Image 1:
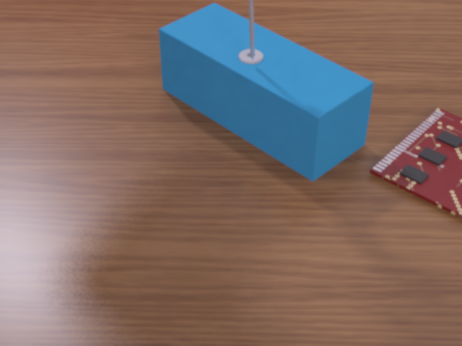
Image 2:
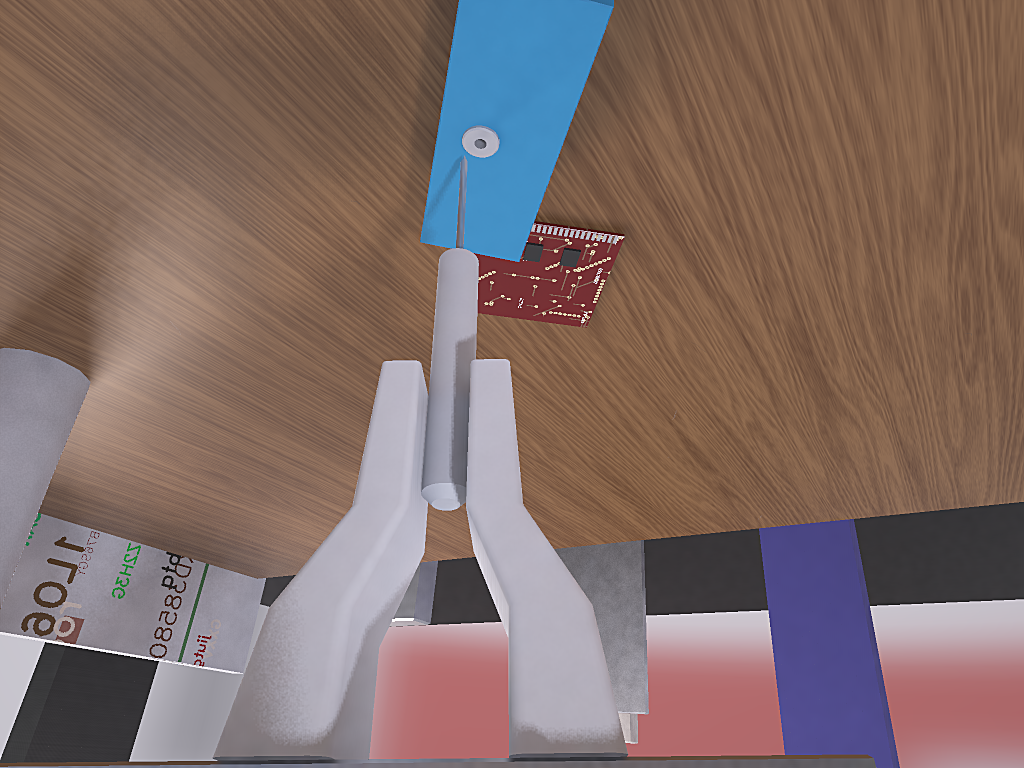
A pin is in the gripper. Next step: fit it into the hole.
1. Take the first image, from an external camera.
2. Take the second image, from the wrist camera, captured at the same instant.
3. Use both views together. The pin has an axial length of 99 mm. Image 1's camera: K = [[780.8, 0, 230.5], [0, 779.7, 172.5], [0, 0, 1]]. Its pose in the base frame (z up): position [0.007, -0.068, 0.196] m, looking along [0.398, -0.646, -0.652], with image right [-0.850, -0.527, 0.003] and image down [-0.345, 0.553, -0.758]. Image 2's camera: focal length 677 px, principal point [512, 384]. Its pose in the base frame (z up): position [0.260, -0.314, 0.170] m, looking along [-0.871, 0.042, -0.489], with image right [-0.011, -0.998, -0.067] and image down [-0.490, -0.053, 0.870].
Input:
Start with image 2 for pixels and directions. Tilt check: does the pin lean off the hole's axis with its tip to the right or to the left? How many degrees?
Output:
left, 3°
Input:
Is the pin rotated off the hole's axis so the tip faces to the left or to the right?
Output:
left
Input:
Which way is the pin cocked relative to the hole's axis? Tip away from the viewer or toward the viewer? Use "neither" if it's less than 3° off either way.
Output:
away
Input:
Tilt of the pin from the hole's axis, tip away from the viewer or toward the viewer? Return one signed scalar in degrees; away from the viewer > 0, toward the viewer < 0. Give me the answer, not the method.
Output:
6
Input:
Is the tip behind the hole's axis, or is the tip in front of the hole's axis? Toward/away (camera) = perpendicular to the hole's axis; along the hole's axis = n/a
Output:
behind
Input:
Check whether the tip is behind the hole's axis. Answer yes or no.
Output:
yes
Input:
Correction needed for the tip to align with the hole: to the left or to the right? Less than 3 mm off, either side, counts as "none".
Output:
right
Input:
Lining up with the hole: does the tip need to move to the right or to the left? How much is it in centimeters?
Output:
right, 0.4 cm
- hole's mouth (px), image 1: [250, 54]
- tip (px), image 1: [252, 60]
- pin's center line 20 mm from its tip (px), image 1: [251, 11]
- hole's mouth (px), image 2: [480, 143]
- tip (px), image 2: [464, 156]
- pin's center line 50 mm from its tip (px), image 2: [456, 299]
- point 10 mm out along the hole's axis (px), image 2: [476, 171]
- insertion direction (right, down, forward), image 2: [0.07, -0.87, 0.49]
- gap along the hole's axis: 0.1 cm
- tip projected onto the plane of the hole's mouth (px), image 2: [464, 153]
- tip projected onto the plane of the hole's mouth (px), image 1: [252, 62]
